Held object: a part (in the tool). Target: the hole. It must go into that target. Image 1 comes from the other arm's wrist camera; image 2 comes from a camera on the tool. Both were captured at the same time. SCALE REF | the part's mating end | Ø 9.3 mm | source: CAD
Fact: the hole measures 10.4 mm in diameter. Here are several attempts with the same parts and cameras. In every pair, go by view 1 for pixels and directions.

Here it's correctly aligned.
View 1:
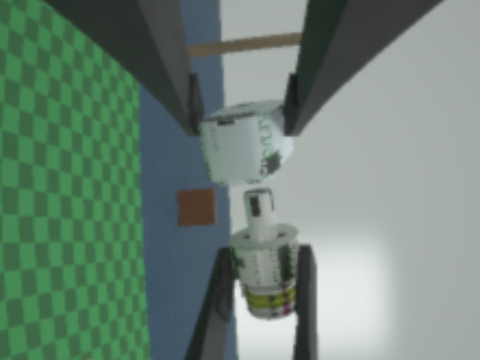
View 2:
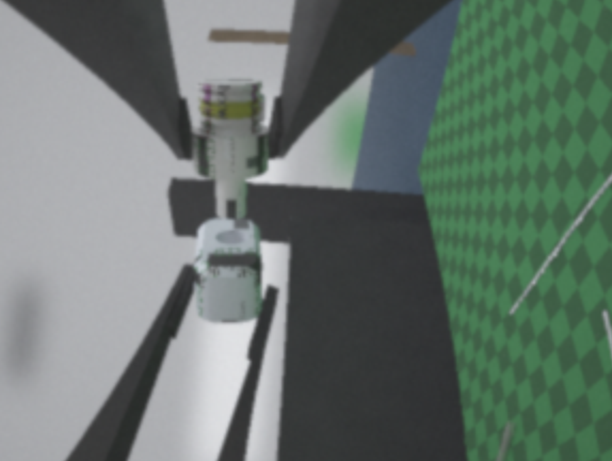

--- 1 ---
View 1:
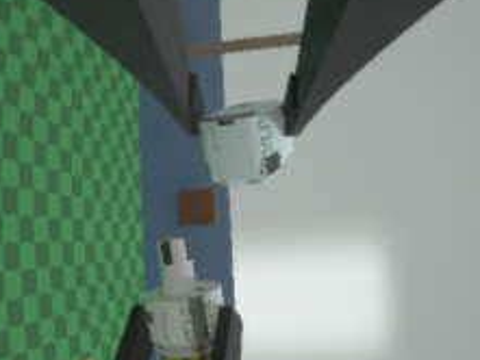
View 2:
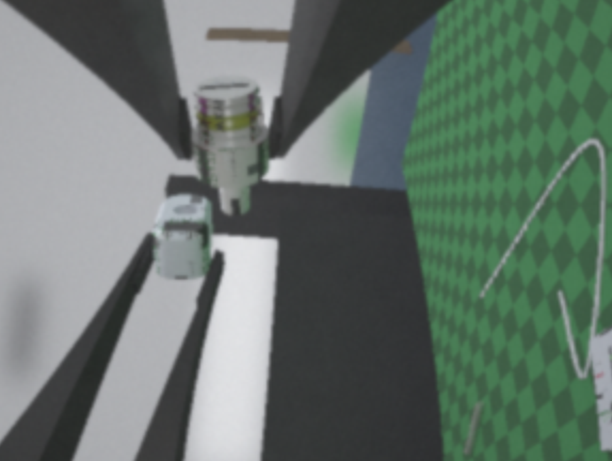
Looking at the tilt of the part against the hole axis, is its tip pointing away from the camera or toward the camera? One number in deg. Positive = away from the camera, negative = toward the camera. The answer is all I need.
14
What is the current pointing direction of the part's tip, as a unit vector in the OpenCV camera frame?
[-0.15, -0.99, -0.07]
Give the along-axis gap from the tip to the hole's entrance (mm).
12.3 mm

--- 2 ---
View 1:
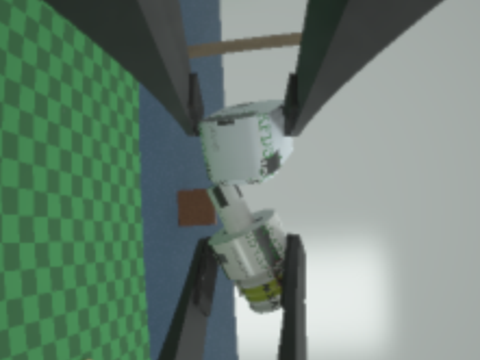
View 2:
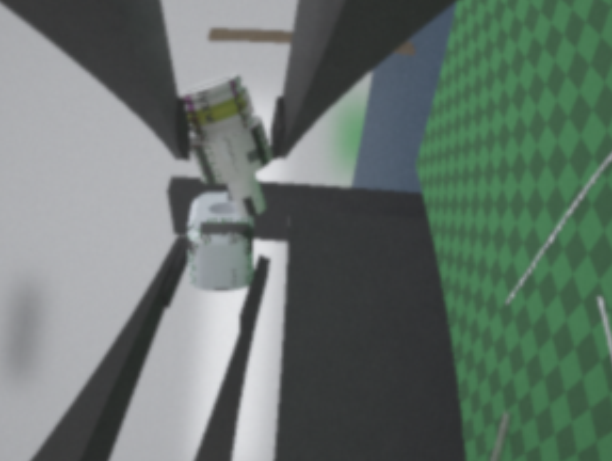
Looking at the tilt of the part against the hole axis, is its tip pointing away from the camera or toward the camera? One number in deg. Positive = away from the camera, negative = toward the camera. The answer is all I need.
6
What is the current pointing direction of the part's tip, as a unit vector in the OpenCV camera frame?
[-0.43, -0.88, -0.20]
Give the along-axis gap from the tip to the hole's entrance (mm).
2.4 mm

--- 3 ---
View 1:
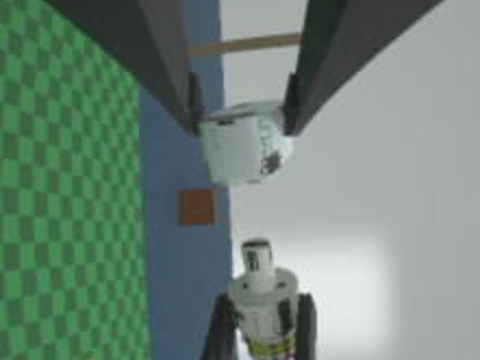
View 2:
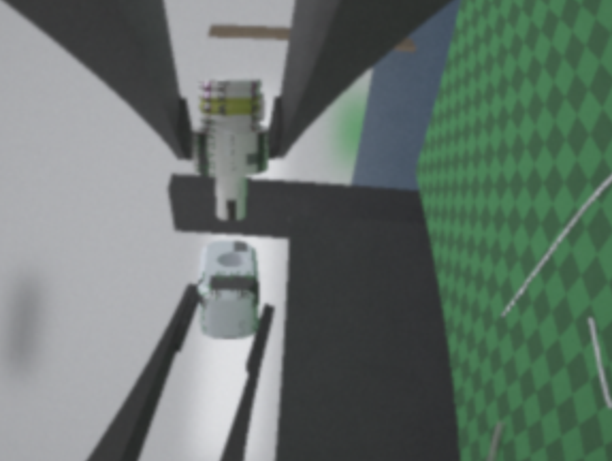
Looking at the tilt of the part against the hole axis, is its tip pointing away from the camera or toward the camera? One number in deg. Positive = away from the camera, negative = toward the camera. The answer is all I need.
-5
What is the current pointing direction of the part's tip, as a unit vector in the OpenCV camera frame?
[-0.18, -0.90, -0.40]
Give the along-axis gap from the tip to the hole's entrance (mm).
21.9 mm
